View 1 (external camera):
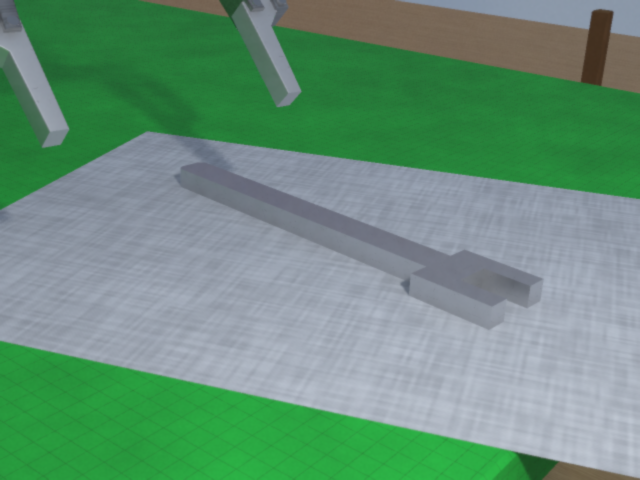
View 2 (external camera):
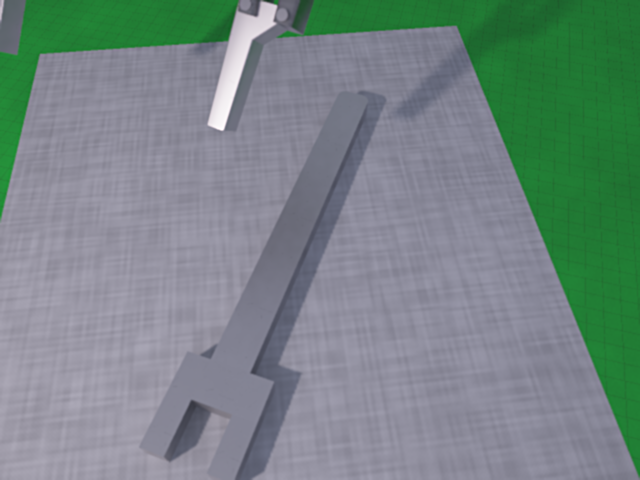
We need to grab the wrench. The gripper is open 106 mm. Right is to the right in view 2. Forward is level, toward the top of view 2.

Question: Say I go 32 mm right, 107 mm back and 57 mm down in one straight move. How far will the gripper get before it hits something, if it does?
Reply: All the way
